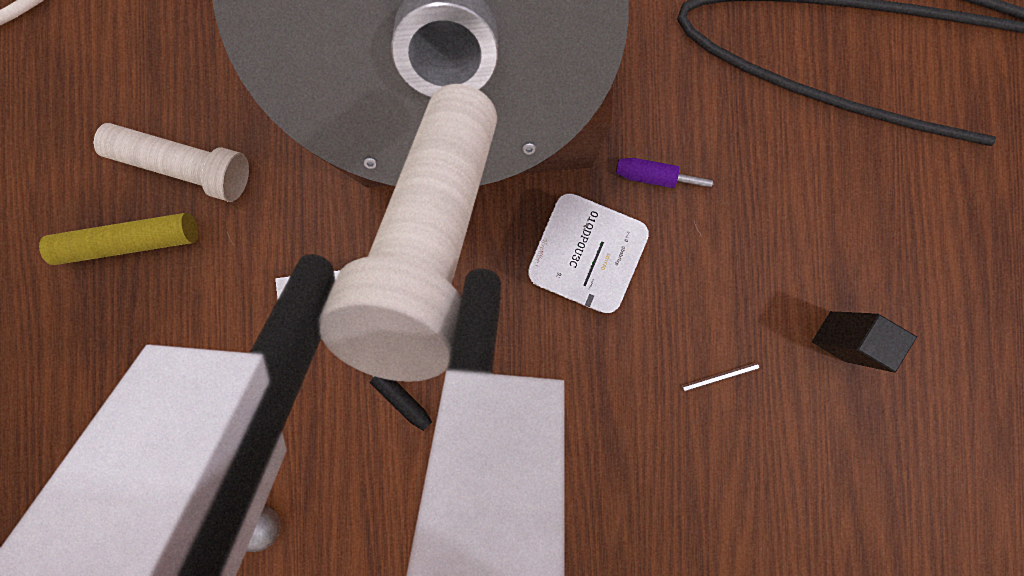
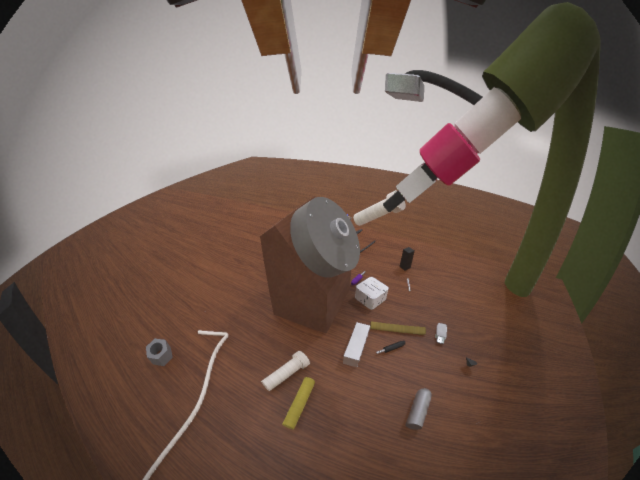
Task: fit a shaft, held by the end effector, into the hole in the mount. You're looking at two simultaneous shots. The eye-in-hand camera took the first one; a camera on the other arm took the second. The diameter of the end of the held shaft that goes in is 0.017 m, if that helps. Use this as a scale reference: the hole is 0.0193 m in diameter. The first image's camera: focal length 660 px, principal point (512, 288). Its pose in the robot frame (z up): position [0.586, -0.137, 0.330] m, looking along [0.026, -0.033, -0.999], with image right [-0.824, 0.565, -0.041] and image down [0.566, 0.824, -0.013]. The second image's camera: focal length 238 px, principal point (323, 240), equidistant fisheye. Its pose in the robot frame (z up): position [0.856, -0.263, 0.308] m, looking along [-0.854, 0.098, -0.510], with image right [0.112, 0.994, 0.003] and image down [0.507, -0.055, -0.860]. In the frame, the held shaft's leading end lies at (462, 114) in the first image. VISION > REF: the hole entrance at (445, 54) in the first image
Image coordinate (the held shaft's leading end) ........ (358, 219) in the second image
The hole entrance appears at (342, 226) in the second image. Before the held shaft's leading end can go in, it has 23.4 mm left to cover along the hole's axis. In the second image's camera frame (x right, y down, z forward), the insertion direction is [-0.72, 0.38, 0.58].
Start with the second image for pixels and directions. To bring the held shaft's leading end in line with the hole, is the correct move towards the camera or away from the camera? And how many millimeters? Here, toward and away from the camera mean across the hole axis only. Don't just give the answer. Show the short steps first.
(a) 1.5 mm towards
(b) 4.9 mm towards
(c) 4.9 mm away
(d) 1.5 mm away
The second image: tip at (358, 219), hole at (342, 226)
The first image: tip at (462, 114), hole at (445, 54)
Let g be the gap along the axis, d the offset away from the second image's camera, and s the offset downward in the second image
s ≈ 1.3 mm
In the second image it looks 22.7 mm out along the axis: 0.87 g + 0.5 d = 22.7
In the first image it looks 4.9 mm across the axis (right is positive): 1.0 d - 0.02 s = 4.9
Solving: g = 23.3 mm, d = 4.9 mm
Final answer: b
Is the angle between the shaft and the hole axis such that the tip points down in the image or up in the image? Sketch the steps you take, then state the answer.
Tip at (358, 219)
30 mm back along its center line: (375, 211)
If it were straight, that would be at (376, 210)
The difference has a component of 0.8 px down in the image
At about 0.79 px/mm, that's 0.8 / 0.79 = 1.0 mm
Its back end leans asin(1.0 / 30) = 2° that way, so its tip points up in the image
Final answer: up
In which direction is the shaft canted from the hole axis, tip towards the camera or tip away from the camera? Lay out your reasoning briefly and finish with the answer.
If it were straight, the shaft would be seen about 64° from end-on
It's seen about 53° from end-on
Its back end leans 64 - 53 = 11° towards the camera, so its tip points away from the camera
Final answer: away
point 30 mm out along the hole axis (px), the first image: (441, 124)
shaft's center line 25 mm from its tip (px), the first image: (439, 182)
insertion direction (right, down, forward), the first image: [-0.04, -0.77, 0.63]
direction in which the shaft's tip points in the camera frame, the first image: [0.16, -0.77, 0.62]
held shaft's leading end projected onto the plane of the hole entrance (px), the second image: (344, 226)
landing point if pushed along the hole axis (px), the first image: (463, 61)
